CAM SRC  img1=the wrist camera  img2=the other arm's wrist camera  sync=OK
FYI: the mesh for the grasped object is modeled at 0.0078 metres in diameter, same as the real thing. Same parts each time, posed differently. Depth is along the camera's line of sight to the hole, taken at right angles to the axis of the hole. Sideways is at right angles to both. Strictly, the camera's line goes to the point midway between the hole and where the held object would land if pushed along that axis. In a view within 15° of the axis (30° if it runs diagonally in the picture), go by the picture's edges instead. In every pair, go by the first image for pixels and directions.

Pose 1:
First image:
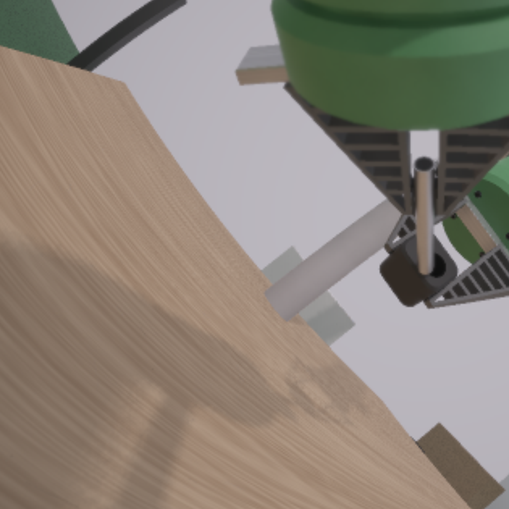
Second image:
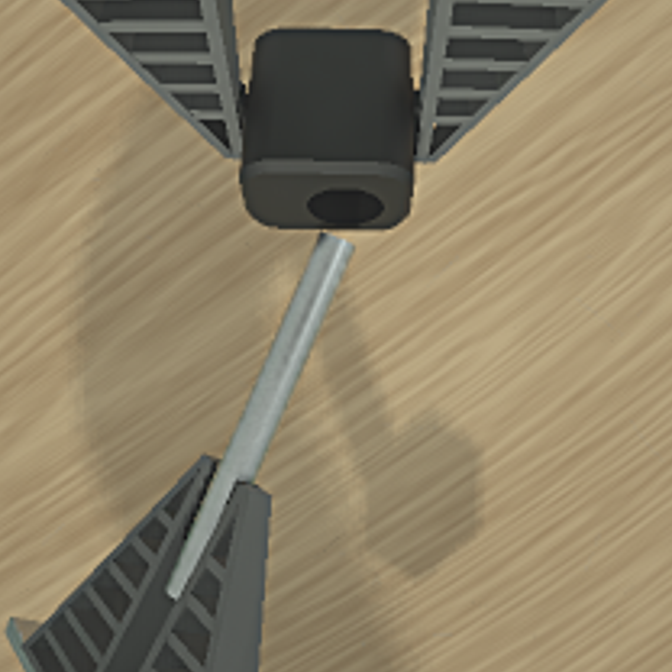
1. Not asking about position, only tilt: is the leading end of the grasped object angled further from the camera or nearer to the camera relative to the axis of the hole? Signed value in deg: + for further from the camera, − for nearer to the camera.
19

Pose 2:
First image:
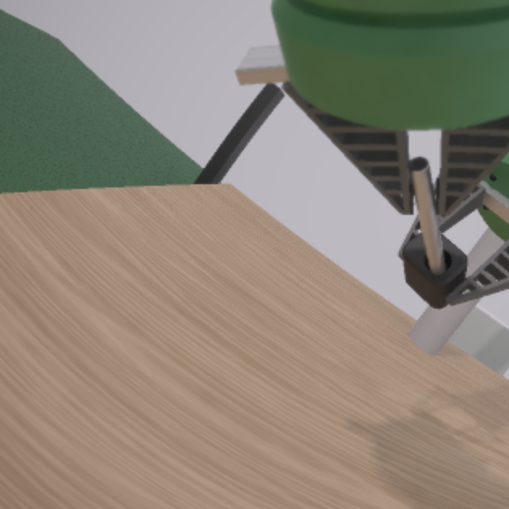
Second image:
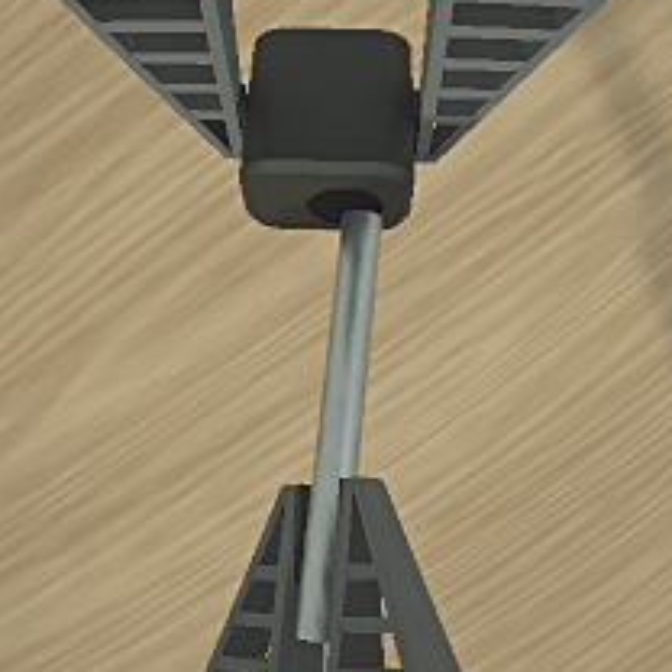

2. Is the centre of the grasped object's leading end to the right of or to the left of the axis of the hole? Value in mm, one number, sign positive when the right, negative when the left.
-0.1

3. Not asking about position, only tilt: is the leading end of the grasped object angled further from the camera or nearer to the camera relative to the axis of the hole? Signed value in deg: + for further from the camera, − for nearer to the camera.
0

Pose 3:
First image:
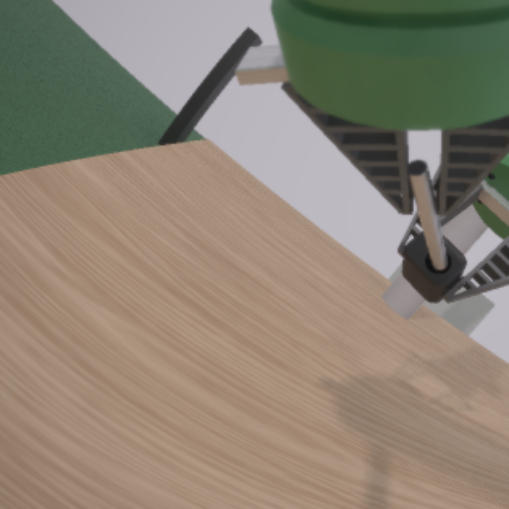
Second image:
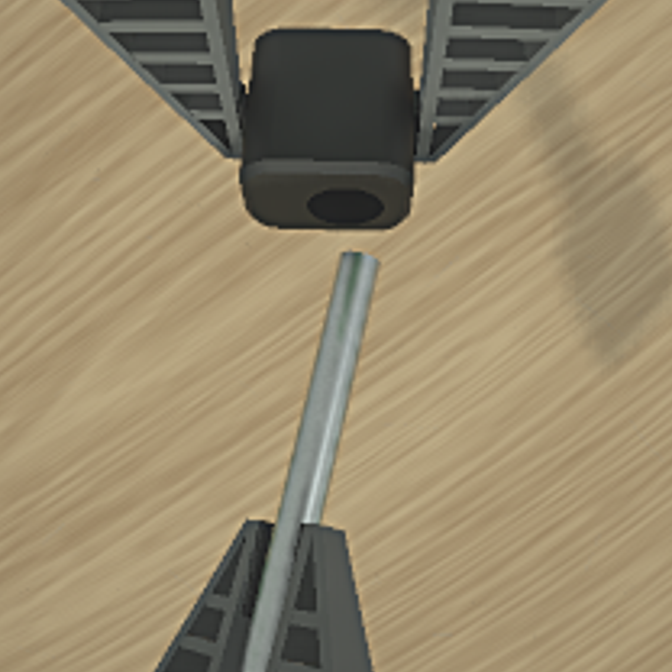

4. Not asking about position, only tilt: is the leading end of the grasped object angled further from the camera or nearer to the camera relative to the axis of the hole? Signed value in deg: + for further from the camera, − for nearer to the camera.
0

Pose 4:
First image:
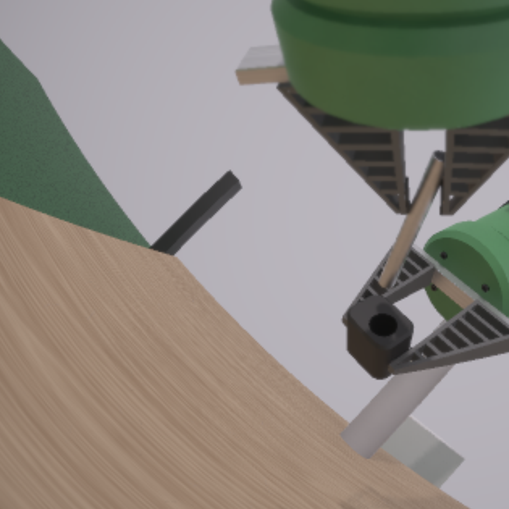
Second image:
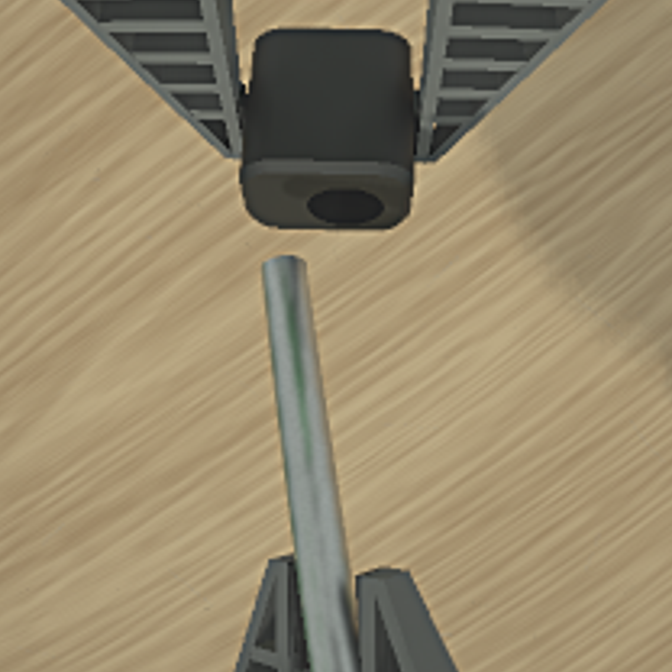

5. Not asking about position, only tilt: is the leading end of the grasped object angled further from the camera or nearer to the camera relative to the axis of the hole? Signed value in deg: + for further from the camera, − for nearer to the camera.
3
